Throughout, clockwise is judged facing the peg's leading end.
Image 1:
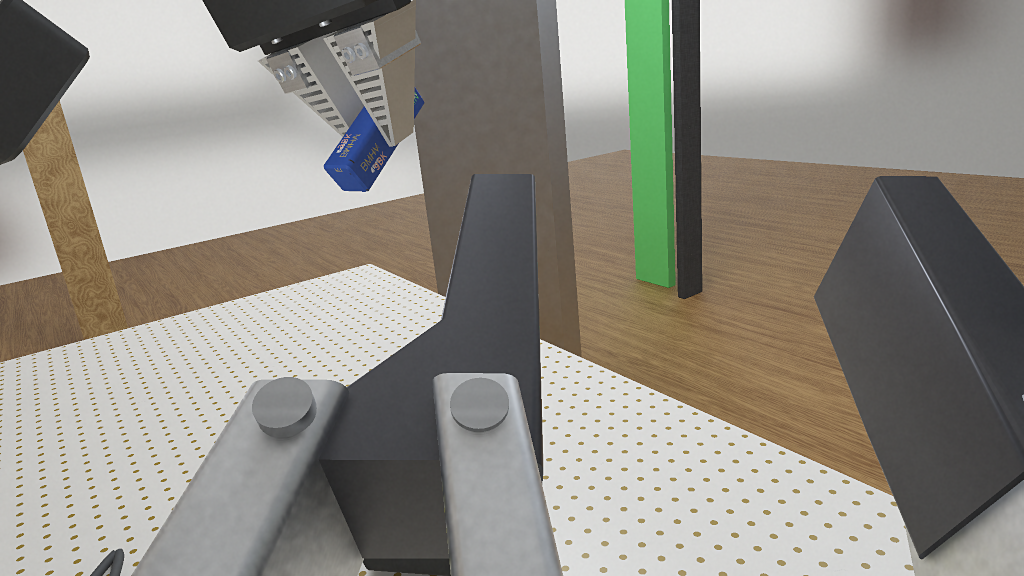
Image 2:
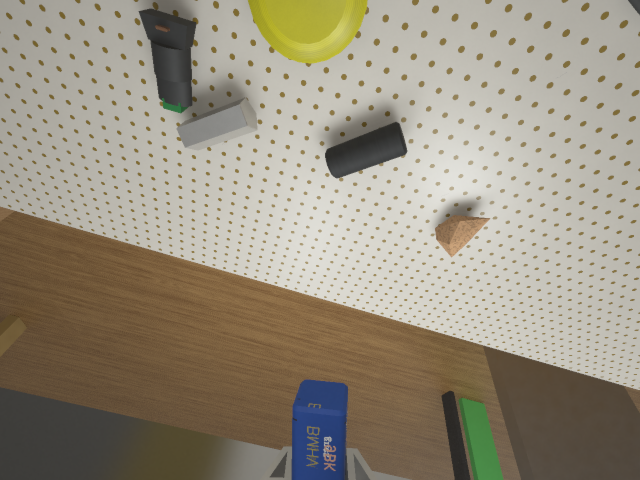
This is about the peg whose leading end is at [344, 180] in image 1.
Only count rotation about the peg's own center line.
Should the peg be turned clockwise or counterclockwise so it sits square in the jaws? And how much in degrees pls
7° counterclockwise
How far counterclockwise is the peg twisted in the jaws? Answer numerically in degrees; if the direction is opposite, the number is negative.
-7
